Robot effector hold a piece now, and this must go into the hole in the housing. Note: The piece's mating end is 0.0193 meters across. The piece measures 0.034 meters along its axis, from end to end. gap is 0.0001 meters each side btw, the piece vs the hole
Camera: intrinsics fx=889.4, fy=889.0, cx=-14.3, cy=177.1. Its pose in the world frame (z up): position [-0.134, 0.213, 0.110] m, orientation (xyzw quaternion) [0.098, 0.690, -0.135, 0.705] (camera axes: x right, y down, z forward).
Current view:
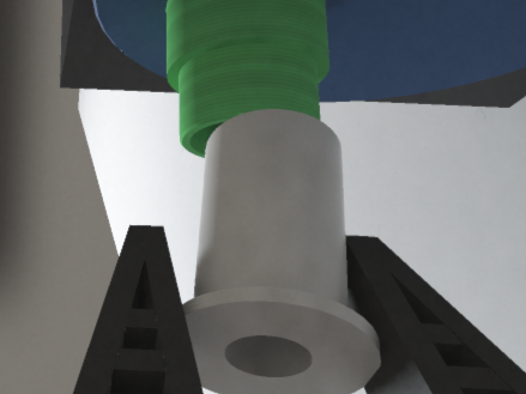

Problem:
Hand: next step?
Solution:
Swing the piece's tail end 3.2° right and 21.6° farther from the camera, pivoting on its tip. Move the piece 3 mm left and 15 mm farther from the camera. Then guide it straight in.
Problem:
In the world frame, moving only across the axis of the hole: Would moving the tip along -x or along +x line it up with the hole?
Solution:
+x
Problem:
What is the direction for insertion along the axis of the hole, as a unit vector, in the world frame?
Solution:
[-0.01, -1.00, 0.00]
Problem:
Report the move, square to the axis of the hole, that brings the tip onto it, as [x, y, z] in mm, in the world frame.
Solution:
[15.7, -0.2, -1.1]
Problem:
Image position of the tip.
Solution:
(272, 154)
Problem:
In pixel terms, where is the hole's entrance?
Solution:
(249, 140)
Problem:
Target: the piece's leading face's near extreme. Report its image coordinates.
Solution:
(272, 109)
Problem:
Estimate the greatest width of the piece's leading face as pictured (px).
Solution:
136 px
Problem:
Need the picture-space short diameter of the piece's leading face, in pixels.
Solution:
85 px
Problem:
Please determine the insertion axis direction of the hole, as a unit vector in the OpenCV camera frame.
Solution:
[0.05, -0.95, 0.31]
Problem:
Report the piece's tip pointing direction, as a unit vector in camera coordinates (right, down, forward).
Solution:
[0.21, -0.77, 0.60]
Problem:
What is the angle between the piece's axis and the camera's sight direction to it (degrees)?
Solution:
48.7°
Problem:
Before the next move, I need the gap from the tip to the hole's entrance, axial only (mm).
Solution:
8 mm
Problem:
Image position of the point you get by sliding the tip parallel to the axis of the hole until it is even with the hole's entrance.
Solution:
(269, 103)
